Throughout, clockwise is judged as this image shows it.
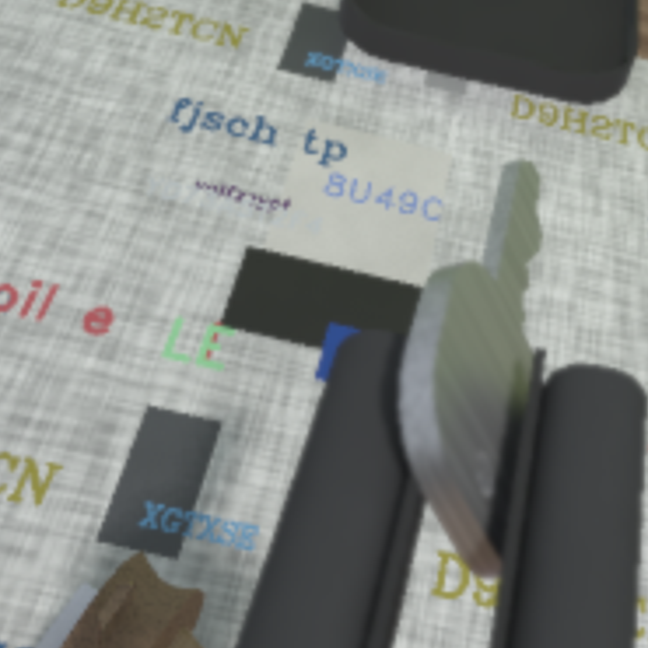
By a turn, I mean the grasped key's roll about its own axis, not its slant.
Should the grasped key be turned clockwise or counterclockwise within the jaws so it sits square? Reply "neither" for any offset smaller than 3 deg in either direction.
clockwise
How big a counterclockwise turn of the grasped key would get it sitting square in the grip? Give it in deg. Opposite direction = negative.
-29
